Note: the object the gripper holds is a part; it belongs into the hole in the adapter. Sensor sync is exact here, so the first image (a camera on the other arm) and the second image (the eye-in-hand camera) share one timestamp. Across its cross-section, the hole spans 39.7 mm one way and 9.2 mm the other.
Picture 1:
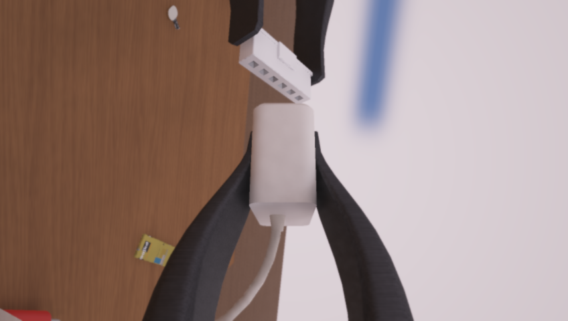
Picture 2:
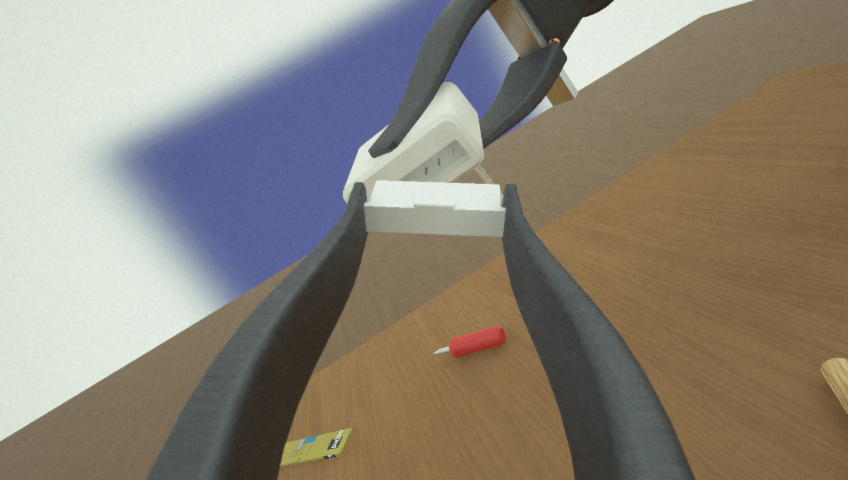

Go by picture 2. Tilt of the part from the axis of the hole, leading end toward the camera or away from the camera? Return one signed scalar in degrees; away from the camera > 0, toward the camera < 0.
-1.9
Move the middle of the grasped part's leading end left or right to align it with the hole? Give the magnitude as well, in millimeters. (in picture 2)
Left, 6.4 mm
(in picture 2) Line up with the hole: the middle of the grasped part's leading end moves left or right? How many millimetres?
Left, 6.4 mm
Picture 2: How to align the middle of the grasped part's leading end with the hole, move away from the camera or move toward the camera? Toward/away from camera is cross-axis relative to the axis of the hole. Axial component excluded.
Away
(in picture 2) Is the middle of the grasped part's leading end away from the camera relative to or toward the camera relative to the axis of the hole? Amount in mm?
Toward, 5.4 mm
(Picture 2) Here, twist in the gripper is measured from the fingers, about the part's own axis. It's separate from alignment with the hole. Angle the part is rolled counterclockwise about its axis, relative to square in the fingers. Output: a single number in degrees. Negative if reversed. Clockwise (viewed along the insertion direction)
0.0
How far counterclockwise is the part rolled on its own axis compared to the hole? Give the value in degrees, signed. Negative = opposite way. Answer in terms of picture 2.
-38.8
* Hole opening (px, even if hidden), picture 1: (278,129)
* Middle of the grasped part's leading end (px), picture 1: (277,82)
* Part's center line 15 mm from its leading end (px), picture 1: (278,55)
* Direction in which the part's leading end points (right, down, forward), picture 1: [0.00, 0.92, -0.40]
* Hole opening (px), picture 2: (419,180)
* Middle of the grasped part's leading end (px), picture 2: (437,193)
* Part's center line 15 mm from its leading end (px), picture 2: (434,219)
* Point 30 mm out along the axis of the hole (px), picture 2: (414,226)
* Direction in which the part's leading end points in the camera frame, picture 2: [0.07, -0.58, 0.81]
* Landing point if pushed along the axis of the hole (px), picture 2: (438,168)
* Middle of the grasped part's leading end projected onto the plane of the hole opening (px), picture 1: (277,120)
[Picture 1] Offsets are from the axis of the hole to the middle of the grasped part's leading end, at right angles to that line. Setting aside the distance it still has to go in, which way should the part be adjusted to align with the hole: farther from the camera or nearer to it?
Farther
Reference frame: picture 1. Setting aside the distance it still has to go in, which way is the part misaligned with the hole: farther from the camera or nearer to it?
Nearer
